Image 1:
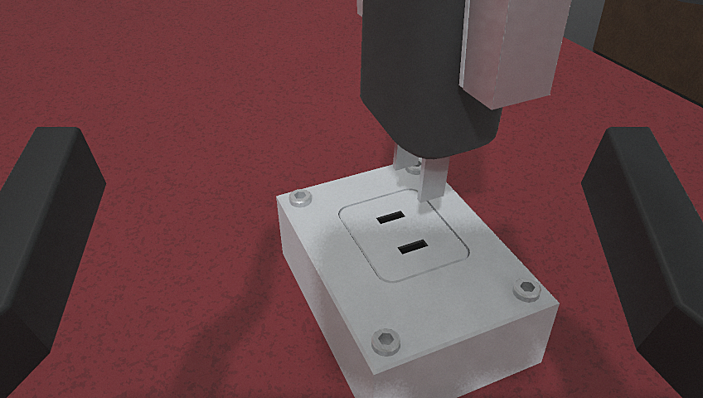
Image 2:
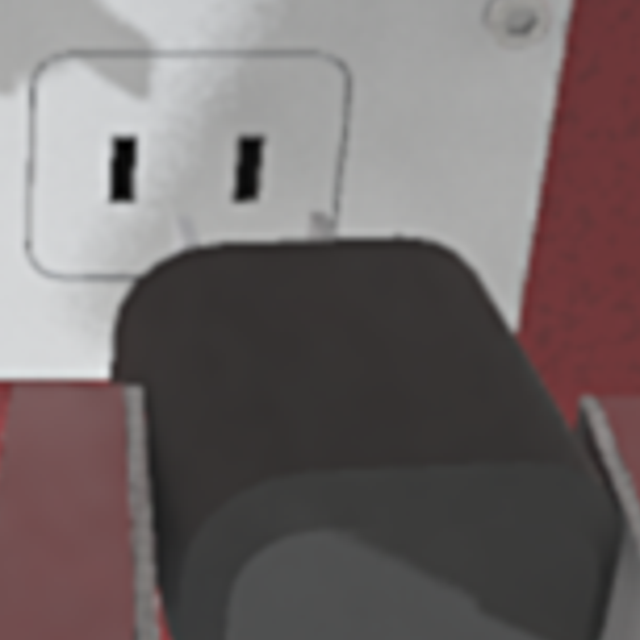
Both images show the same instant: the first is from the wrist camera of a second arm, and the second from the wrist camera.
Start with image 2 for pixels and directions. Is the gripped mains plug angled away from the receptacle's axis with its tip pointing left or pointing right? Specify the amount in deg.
Left, 4 deg
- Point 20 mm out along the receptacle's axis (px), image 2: (209, 266)
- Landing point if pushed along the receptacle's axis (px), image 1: (413, 238)
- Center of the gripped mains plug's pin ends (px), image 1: (417, 182)
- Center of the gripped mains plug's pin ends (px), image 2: (247, 241)
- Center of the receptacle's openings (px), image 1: (401, 231)
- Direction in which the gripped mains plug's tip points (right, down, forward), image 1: [-0.02, 0.74, 0.67]
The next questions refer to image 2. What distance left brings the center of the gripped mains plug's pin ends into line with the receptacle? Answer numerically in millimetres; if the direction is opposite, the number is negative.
3.9
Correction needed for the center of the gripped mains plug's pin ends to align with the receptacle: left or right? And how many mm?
Left, 3.9 mm
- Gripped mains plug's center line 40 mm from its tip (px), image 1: (436, 28)
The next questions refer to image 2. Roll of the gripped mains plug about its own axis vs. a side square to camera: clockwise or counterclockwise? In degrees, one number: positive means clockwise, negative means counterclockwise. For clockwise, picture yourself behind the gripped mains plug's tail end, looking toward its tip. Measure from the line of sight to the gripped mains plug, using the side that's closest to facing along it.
24
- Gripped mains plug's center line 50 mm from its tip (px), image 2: (384, 565)
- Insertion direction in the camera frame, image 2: [-0.04, -0.53, 0.85]
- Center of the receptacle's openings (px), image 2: (185, 169)
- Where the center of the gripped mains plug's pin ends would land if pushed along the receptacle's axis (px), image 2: (222, 154)
